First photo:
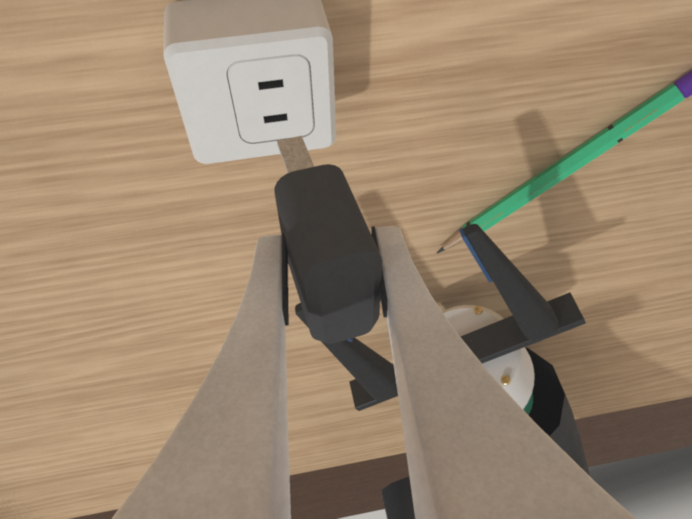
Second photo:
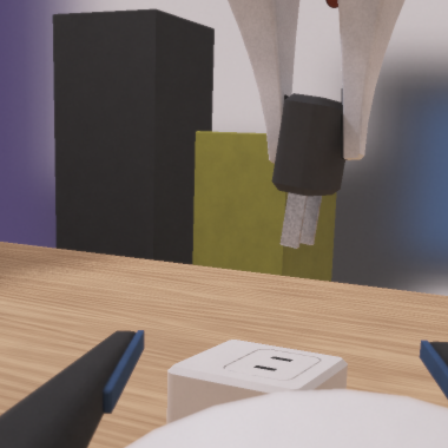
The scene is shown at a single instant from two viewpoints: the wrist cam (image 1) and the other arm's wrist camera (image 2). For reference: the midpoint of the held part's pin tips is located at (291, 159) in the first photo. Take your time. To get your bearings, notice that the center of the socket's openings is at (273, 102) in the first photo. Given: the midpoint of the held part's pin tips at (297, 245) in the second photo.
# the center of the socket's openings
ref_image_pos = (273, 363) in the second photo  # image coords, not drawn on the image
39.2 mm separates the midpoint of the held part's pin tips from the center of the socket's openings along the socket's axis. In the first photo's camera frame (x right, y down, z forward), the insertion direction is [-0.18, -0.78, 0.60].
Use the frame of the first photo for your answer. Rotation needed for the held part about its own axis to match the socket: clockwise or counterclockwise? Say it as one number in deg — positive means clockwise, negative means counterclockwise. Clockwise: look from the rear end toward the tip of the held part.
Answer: 0.0
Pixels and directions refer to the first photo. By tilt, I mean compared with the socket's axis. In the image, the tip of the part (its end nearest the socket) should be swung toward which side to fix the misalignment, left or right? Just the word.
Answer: right
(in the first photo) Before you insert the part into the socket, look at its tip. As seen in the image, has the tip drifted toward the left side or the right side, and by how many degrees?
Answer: The left side, 6.7 degrees
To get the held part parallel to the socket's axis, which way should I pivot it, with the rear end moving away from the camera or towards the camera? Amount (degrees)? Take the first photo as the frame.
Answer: Away, 0.7 deg
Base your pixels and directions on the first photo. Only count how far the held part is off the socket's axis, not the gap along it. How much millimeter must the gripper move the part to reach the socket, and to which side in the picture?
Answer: 2 mm to the left
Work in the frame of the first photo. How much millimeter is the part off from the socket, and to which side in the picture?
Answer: 2 mm to the right
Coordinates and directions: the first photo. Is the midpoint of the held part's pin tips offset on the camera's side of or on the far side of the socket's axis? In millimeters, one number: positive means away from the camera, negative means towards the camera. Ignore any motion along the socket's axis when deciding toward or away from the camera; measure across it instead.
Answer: -11
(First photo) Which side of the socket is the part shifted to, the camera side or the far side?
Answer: The camera side, 11 mm.
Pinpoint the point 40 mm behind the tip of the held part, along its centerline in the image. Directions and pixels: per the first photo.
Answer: (336, 278)
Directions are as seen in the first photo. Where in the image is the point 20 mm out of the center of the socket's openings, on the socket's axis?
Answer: (280, 143)
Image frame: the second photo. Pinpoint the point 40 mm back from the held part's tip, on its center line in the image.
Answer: (317, 125)
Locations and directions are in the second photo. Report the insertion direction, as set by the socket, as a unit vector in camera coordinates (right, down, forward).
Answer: [-0.04, 0.98, 0.19]
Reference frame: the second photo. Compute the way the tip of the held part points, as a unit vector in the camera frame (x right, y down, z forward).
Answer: [-0.15, 0.96, 0.23]
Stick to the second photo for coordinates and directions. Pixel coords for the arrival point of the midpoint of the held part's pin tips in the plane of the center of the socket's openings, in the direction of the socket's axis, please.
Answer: (291, 356)
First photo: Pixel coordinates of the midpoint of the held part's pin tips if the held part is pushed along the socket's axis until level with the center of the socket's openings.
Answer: (274, 71)
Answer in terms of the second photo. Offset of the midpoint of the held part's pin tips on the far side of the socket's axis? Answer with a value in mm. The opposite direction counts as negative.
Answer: 9
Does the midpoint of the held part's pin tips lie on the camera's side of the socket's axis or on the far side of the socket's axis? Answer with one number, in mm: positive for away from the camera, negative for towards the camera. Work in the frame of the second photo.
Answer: 9
